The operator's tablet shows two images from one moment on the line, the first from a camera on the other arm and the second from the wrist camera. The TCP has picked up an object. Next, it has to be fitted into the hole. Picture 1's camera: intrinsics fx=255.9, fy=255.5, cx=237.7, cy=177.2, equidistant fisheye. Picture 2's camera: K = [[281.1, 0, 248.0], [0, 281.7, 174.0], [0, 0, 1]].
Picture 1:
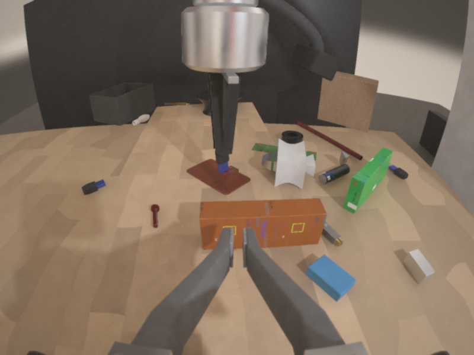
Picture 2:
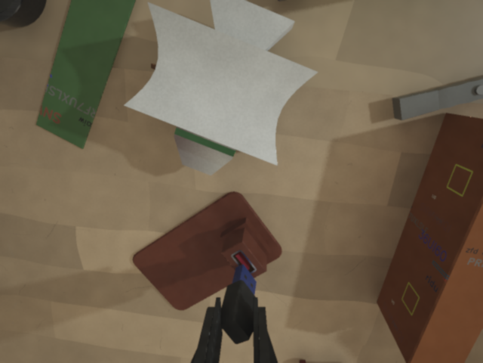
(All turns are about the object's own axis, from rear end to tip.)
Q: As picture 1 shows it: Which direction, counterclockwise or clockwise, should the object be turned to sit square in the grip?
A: clockwise

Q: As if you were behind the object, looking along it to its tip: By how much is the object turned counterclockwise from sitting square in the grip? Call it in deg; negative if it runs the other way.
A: 32

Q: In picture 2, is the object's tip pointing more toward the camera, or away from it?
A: away
